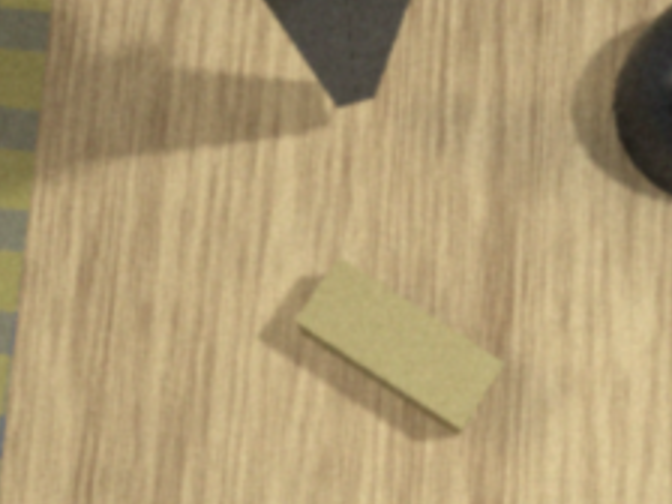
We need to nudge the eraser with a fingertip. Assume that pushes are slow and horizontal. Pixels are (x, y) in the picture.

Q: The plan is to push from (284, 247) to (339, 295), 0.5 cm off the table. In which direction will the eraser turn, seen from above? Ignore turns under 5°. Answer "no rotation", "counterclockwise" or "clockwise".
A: no rotation
